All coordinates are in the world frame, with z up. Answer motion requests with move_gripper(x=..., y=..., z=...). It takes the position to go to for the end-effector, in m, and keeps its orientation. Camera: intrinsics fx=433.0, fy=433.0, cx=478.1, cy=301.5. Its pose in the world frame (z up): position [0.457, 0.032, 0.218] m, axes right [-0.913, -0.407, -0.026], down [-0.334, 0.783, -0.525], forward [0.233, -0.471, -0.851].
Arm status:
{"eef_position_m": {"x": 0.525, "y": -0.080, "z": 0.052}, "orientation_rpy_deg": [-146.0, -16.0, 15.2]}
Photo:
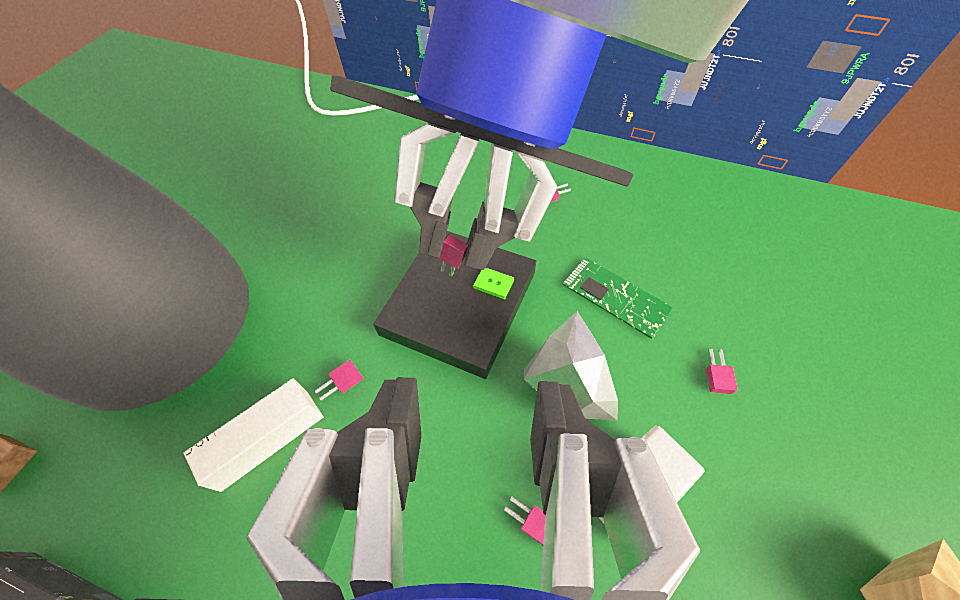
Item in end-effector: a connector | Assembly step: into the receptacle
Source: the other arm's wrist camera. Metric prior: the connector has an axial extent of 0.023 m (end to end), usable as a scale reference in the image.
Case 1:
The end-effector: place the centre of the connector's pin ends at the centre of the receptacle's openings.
move_gripper(x=0.506, y=-0.097, z=0.031)
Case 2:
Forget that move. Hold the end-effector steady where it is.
move_gripper(x=0.525, y=-0.080, z=0.052)
